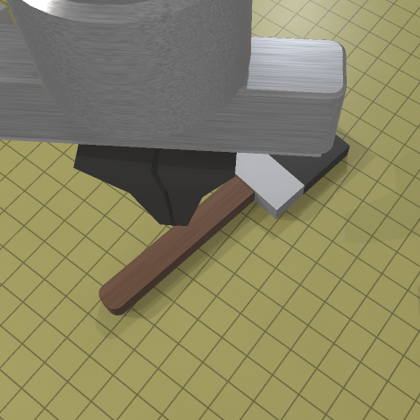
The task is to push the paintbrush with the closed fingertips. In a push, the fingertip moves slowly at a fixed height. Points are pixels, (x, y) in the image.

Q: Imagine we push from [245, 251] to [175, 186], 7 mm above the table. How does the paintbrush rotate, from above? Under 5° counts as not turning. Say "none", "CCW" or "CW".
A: CW
